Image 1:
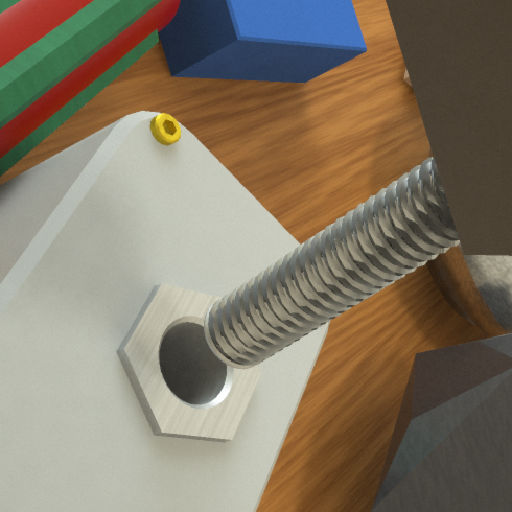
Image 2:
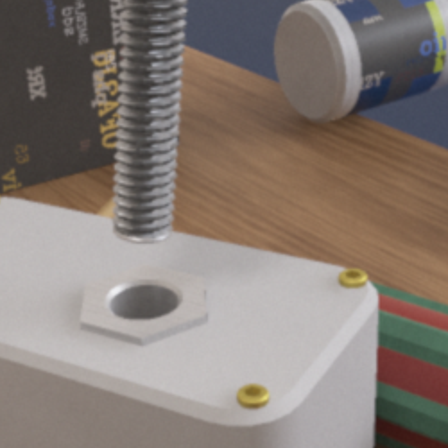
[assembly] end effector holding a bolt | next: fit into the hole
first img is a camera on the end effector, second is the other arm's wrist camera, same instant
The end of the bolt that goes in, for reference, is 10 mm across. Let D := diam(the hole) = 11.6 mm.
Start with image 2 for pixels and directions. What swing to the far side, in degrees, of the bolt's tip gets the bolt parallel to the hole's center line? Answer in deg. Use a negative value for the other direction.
+4.9
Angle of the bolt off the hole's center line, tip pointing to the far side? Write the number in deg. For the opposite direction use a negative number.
-4.9
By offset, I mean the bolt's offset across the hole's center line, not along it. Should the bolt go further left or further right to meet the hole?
left
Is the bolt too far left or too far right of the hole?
right
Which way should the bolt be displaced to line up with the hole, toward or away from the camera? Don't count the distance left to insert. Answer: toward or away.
toward
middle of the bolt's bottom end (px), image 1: [233, 335]
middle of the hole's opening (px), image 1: [197, 361]
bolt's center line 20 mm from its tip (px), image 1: [335, 270]
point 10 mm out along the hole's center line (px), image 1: [248, 343]
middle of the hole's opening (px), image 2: [143, 299]
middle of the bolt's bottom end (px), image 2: [141, 232]
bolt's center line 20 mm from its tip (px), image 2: [148, 113]
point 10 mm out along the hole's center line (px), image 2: [138, 246]
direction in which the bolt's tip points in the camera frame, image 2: [-0.03, 0.89, 0.45]
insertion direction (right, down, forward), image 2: [0.11, 0.85, 0.52]
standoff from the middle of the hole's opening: 10.7 mm
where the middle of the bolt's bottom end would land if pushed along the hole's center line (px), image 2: [146, 289]
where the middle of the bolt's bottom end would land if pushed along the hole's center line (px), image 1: [178, 355]
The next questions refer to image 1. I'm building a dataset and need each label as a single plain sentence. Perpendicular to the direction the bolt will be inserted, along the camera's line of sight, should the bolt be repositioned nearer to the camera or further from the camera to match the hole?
It should be repositioned further from the camera.
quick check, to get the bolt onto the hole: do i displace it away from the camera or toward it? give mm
away from the camera, 2.7 mm
